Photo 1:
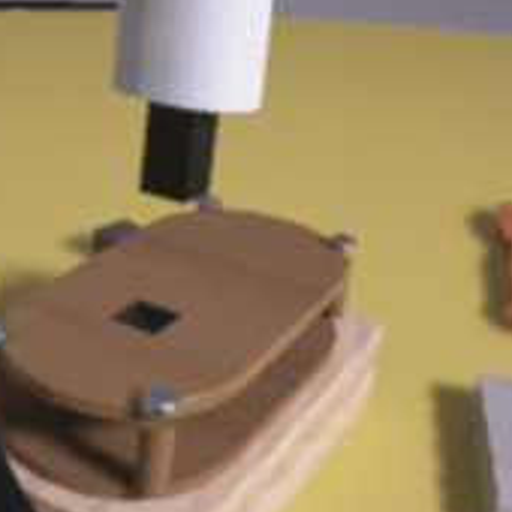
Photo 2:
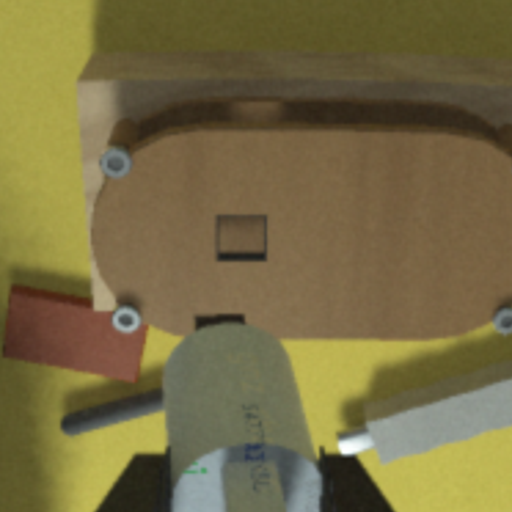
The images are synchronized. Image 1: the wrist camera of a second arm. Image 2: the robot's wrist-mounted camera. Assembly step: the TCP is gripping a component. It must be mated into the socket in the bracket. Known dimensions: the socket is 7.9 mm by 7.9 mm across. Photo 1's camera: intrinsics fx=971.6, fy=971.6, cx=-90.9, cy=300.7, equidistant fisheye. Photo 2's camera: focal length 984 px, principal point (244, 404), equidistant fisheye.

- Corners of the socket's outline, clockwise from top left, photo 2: (218, 217), (264, 217), (264, 258), (219, 258)

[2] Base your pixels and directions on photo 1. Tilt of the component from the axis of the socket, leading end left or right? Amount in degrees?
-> Left, 3°
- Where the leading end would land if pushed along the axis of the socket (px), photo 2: (222, 265)
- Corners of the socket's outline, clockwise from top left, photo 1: (112, 318), (138, 300), (179, 314), (153, 333)
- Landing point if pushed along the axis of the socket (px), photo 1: (162, 334)
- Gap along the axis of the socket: 23.4 mm

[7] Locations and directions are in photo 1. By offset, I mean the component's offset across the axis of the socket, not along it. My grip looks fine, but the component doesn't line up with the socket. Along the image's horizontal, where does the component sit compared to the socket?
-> To the right of it.
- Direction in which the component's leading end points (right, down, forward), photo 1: [-0.03, 0.92, 0.40]
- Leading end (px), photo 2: (219, 334)
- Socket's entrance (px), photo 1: (145, 316)
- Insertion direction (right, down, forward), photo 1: [0.05, 0.89, 0.46]
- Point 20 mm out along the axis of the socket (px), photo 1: (153, 200)
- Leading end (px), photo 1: (173, 193)
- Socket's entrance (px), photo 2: (241, 238)
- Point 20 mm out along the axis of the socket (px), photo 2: (241, 293)

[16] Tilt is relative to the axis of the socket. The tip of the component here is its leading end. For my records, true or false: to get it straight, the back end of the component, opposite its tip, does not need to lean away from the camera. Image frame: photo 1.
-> True
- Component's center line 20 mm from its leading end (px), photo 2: (231, 409)

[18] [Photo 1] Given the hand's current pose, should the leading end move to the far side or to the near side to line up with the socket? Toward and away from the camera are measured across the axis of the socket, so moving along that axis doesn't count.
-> Far side
